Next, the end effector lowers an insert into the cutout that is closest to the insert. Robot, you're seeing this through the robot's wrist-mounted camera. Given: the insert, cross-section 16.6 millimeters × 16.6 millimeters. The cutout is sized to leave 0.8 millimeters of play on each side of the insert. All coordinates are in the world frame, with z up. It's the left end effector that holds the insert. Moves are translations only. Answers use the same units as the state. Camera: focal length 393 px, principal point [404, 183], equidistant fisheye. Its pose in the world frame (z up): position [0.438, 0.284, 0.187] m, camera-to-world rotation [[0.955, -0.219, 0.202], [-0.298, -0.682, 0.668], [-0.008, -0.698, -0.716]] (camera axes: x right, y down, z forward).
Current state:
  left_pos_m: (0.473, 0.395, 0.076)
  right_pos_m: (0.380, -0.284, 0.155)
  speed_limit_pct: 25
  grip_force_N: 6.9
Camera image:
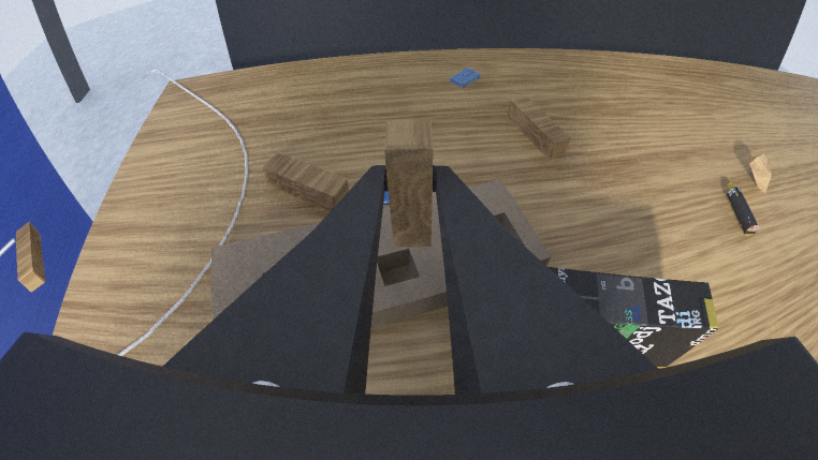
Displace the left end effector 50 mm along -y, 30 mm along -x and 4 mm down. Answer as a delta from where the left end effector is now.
(-0.030, -0.050, -0.004)

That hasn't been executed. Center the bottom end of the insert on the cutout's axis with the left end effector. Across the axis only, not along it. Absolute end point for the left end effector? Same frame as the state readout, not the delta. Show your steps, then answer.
Now at (0.473, 0.395, 0.076)
Move by (-0.008, -0.001, 0.000)
x: 0.473 - 0.008 = 0.465
y: 0.395 - 0.001 = 0.394
z: 0.076 + 0.000 = 0.076
So: (0.465, 0.394, 0.076)
